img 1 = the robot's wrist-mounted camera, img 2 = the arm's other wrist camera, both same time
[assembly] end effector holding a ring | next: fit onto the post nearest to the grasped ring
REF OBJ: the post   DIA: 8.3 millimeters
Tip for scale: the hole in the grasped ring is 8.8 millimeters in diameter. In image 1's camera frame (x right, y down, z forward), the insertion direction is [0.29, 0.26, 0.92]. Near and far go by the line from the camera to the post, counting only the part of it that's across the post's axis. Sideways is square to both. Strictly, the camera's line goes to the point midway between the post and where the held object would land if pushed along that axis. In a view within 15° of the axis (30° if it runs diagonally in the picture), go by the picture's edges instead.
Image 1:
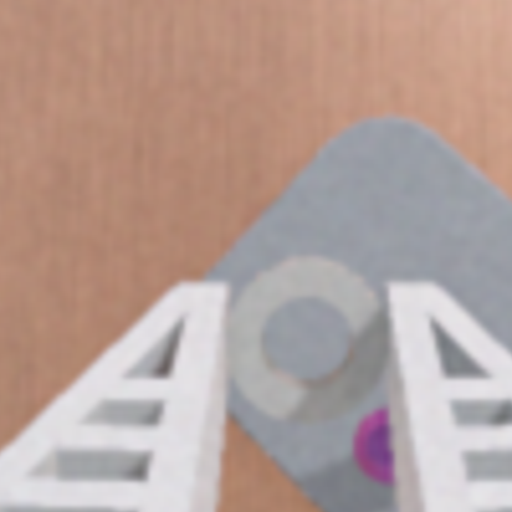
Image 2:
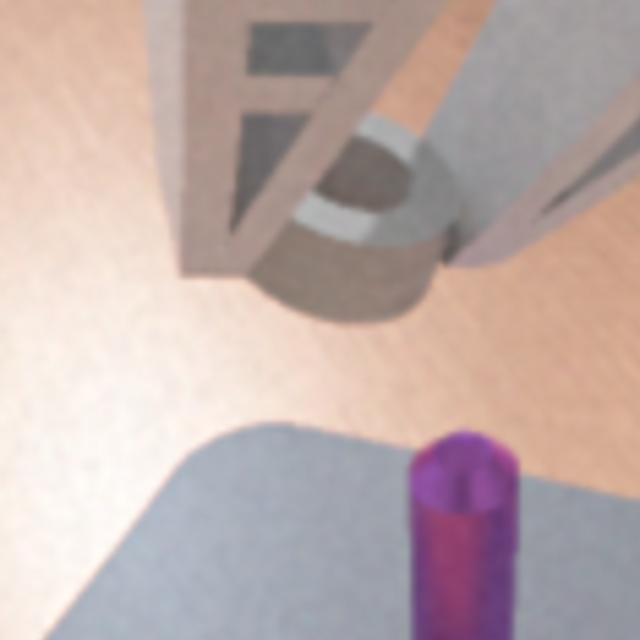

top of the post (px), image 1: (385, 445)
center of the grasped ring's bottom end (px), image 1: (307, 335)
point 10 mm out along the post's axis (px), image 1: (361, 444)
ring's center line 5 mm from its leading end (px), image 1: (307, 340)
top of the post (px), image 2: (463, 451)
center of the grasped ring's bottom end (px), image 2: (328, 251)
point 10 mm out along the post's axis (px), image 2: (459, 336)
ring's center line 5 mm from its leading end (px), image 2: (344, 195)
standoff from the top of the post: 11.9 mm
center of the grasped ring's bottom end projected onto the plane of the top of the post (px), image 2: (343, 384)
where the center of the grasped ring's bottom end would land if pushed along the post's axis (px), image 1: (339, 345)
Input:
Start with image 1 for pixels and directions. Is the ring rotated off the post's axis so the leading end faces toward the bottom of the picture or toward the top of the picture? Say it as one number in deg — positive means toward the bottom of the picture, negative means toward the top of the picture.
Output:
-12.0
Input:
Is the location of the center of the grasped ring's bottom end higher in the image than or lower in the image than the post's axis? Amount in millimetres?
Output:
higher, 10.8 mm
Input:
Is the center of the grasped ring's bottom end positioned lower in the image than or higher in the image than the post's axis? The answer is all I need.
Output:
higher
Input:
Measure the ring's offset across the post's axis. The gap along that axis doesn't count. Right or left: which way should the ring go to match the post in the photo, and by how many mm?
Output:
Right, 5.0 mm
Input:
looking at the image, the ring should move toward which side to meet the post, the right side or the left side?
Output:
the right side
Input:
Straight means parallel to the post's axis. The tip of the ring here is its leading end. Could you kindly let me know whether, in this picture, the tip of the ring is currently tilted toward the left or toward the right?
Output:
The tip is tilted toward the left.
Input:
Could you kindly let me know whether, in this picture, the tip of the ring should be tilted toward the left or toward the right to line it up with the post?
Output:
The tip should be tilted toward the right.
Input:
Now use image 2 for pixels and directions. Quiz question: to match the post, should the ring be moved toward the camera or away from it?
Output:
Toward it
